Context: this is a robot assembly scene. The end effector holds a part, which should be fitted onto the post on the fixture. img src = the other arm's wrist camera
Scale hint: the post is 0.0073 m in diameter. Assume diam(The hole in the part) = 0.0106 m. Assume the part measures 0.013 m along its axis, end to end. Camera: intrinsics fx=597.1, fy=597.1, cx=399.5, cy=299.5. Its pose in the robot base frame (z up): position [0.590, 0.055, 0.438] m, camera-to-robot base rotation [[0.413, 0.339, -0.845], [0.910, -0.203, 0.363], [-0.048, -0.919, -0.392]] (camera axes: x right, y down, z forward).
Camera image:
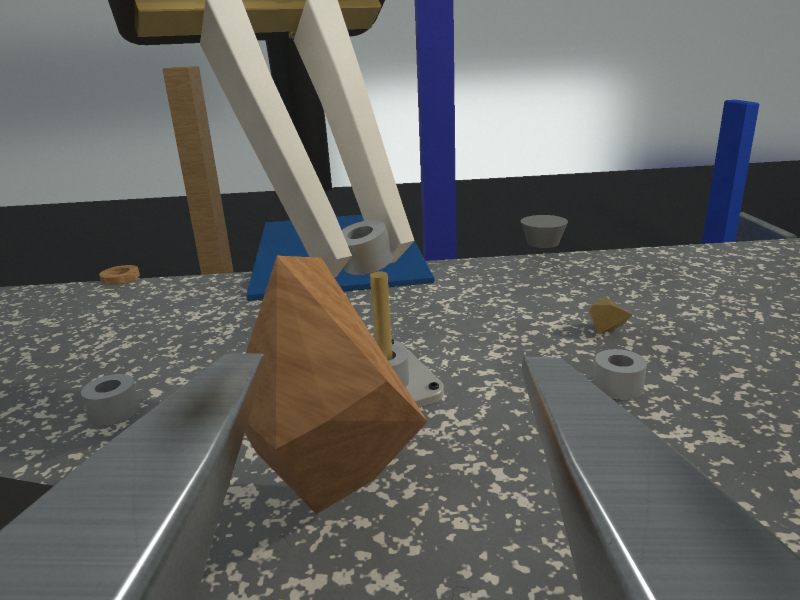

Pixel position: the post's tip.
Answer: [378, 274]
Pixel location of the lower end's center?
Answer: [369, 261]
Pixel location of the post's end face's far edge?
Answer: [378, 271]
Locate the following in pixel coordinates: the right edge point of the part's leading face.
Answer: [394, 255]
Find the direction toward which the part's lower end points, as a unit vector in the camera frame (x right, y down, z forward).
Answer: [0.25, 0.83, 0.51]
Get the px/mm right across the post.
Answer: 2.4
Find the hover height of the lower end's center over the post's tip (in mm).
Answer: 6.7 mm
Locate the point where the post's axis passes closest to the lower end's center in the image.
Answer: [377, 259]
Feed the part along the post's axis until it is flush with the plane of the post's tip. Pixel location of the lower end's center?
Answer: [370, 277]
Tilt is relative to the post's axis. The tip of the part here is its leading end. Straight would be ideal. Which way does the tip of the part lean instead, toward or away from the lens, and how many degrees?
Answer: Away from the lens, 8°
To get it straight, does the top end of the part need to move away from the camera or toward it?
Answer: Away
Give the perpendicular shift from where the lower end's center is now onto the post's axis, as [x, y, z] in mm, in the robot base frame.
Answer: [-0.8, 4.1, 0.0]
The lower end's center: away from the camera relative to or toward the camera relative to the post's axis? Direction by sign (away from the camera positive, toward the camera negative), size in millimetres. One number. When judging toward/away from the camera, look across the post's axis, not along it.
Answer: -2.2
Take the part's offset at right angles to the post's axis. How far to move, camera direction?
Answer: 2.2 mm away from the camera.
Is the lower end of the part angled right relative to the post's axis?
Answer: yes
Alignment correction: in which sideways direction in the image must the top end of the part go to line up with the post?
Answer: Right
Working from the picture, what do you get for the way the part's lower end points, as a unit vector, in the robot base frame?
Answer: [-0.05, 0.24, -0.97]
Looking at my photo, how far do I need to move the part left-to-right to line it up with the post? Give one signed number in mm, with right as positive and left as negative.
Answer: +3.5 mm
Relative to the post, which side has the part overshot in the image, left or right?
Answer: Left
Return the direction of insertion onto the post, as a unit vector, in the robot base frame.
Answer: [0.00, 0.00, -1.00]
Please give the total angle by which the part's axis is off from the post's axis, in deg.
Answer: 14°
